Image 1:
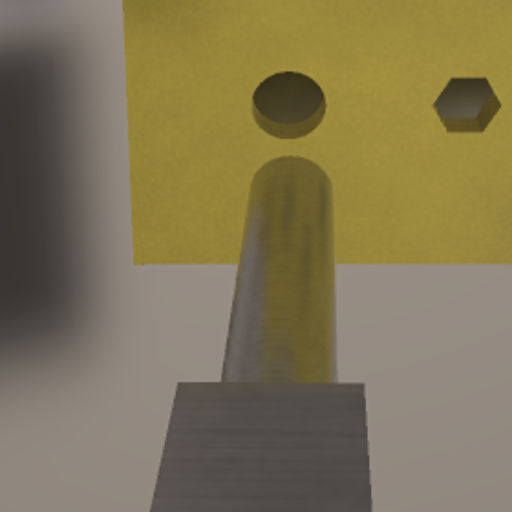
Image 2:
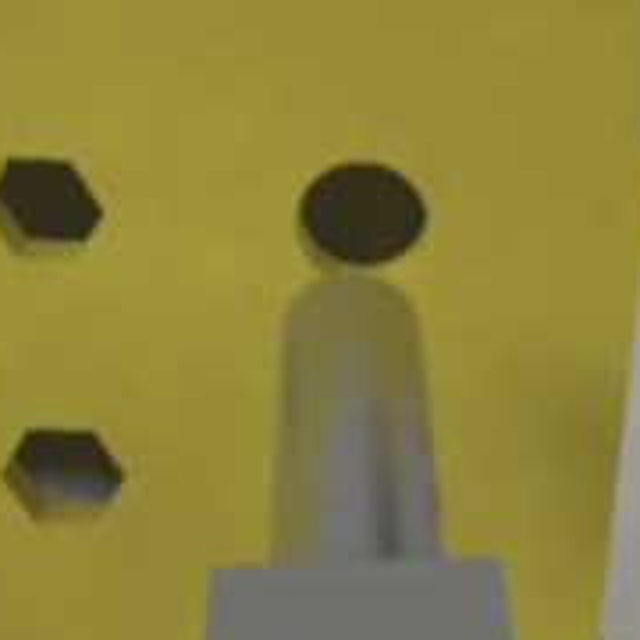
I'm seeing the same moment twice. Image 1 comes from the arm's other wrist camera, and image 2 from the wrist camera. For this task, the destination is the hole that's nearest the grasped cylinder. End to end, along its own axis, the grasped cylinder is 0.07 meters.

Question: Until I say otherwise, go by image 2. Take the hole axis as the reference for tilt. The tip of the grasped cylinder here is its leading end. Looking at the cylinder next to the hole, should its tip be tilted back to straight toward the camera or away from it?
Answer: Its tip should be tilted back away from the camera.

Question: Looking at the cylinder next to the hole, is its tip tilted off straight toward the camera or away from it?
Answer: Its tip is tilted off toward the camera.

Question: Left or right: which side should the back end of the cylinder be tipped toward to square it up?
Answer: Left
